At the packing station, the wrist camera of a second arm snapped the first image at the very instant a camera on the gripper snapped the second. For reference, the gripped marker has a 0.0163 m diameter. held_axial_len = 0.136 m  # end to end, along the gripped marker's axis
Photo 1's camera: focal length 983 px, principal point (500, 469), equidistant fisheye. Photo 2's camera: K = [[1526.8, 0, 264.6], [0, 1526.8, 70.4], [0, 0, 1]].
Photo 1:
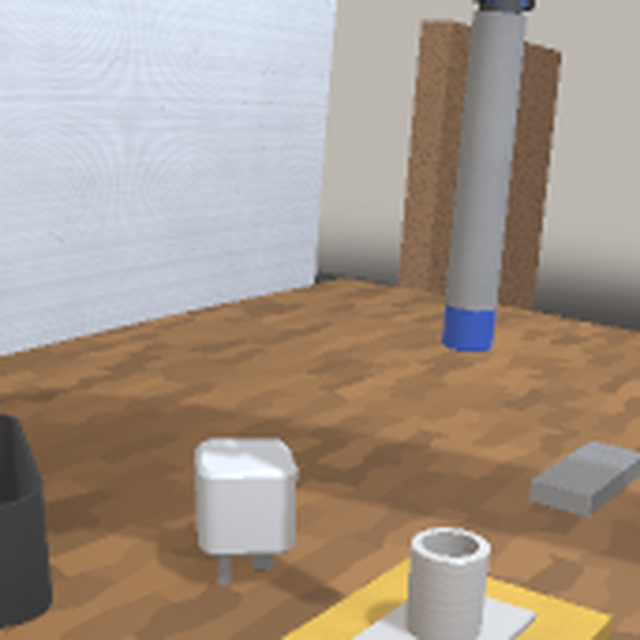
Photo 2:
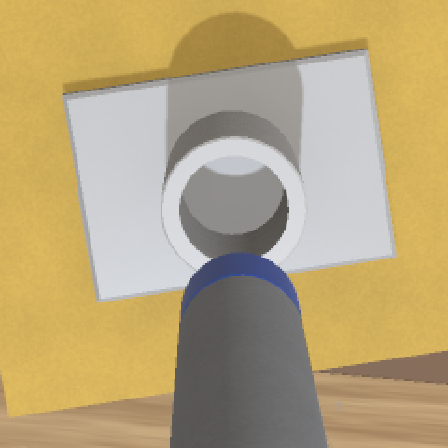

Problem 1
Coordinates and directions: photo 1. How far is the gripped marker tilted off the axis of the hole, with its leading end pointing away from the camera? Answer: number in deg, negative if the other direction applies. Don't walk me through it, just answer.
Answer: 0
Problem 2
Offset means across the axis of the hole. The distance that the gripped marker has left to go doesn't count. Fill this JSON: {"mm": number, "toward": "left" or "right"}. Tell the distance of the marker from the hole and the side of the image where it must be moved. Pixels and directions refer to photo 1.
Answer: {"mm": 0.7, "toward": "right"}
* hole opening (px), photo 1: (450, 544)
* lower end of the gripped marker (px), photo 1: (466, 347)
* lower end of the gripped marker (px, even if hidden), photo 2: (239, 308)
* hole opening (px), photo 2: (234, 209)
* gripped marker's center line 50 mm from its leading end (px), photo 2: (247, 438)
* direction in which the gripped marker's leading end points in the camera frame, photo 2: [-0.03, -0.12, 0.99]
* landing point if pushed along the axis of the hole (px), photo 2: (234, 205)
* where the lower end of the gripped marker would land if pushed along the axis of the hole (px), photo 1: (448, 543)
